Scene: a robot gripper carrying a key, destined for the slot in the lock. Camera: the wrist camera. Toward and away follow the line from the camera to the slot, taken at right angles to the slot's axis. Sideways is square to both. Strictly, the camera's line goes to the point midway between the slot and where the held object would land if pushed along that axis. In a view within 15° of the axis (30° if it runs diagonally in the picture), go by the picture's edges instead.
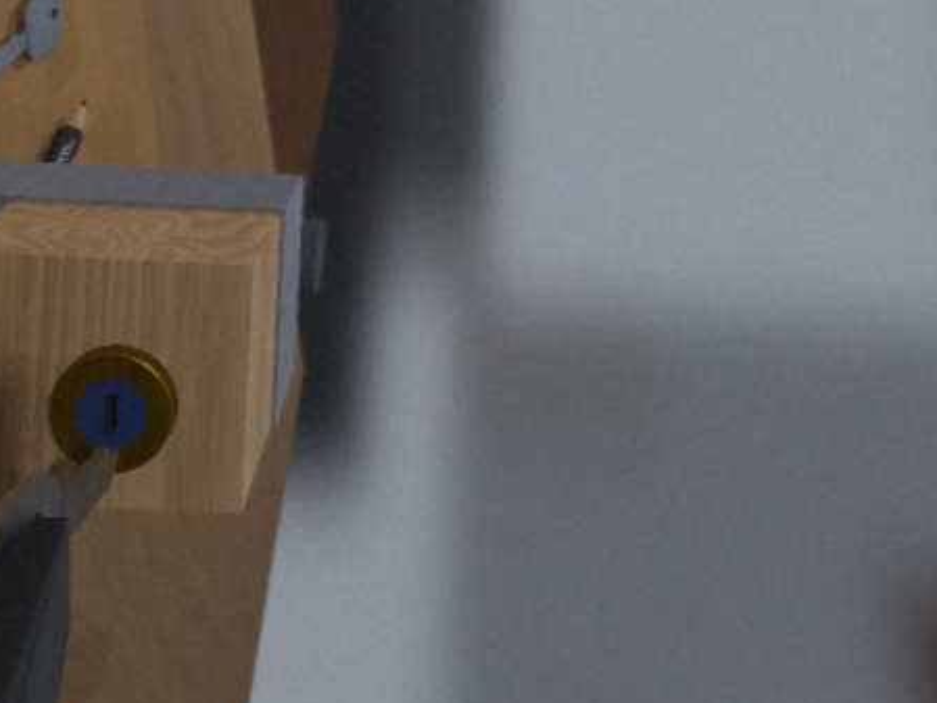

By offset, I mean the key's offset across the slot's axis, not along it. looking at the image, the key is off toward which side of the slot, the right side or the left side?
the right side

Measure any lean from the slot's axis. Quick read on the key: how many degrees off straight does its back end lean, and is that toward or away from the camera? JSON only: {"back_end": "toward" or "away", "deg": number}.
{"back_end": "toward", "deg": 9}

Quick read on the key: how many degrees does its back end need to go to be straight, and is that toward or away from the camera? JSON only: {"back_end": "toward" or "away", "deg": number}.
{"back_end": "away", "deg": 9}
